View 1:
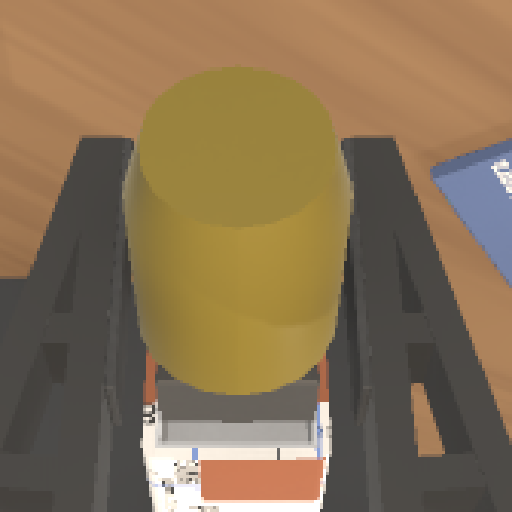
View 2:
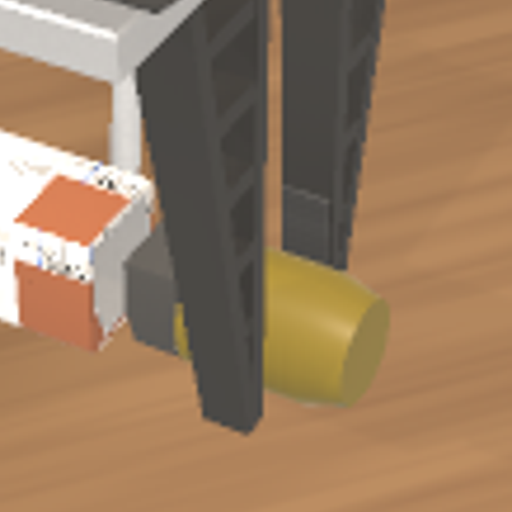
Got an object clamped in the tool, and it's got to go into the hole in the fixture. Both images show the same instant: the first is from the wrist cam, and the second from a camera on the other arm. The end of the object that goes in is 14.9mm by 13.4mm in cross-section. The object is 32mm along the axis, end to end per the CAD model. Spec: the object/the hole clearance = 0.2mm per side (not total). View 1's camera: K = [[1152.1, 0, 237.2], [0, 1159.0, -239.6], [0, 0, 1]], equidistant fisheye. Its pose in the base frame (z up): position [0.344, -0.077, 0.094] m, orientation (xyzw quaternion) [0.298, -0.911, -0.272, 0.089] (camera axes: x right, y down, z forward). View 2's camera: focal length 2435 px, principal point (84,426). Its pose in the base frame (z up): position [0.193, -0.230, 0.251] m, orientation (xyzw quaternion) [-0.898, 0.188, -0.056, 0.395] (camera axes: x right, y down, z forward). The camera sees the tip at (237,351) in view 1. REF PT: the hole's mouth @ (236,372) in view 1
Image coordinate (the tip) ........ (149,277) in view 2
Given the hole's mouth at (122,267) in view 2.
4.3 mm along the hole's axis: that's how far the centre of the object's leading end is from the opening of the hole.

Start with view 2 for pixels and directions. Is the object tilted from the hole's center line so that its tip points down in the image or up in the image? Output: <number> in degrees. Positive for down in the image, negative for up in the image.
-0.2
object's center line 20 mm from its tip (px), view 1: (237,234)
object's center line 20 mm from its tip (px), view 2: (282,324)
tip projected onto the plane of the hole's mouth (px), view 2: (121,267)
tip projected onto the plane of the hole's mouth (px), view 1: (237,372)
